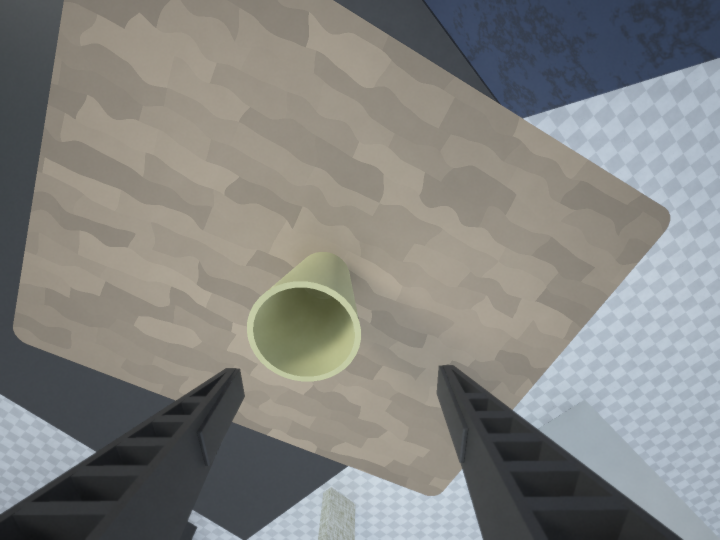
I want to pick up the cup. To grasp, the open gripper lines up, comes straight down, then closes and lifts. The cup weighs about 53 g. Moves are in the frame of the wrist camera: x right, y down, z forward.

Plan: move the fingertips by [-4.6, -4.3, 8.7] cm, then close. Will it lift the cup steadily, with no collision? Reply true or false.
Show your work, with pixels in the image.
Open fingertips: [226, 272] and [338, 270]
Their height above the table: 4.9 cm
Way in: a finger hits the cup at [334, 293].
Answer: false
